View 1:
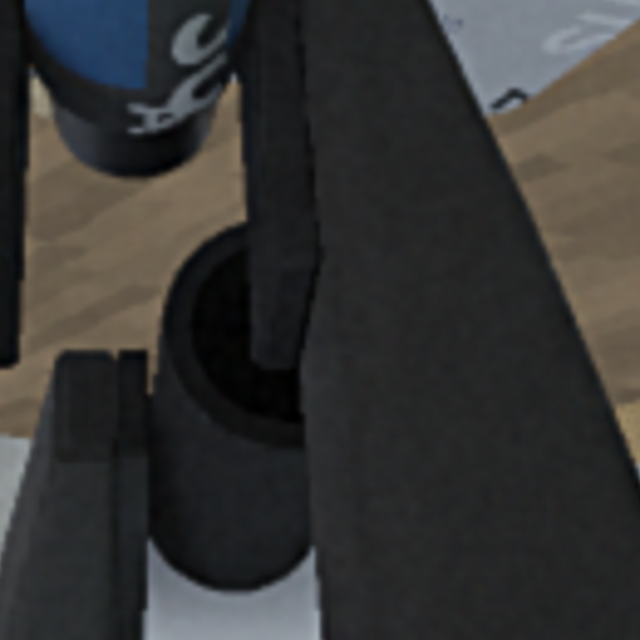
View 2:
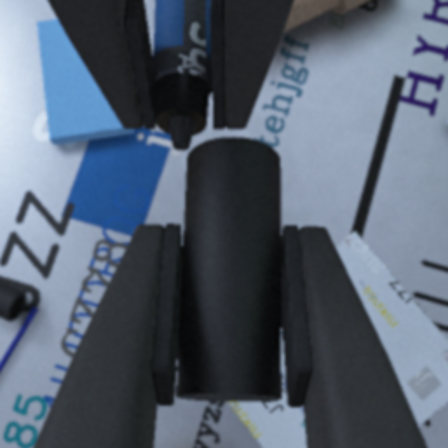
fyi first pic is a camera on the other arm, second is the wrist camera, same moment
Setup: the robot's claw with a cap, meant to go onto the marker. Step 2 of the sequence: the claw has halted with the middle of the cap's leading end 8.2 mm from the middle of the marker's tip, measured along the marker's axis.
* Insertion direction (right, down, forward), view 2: [0.00, -0.97, 0.24]
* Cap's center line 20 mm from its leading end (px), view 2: (231, 268)
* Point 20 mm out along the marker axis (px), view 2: (179, 242)
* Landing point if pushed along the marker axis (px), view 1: (298, 282)

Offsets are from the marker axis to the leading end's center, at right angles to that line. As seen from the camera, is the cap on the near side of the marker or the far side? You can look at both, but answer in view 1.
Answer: near
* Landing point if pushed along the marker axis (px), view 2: (233, 119)
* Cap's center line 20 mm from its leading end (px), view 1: (256, 422)
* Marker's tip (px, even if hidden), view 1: (133, 143)
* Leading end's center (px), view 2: (233, 160)
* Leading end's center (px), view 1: (285, 328)
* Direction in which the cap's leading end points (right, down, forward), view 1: [0.04, -0.52, -0.85]
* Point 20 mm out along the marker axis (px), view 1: (131, 262)
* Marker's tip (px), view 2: (181, 146)
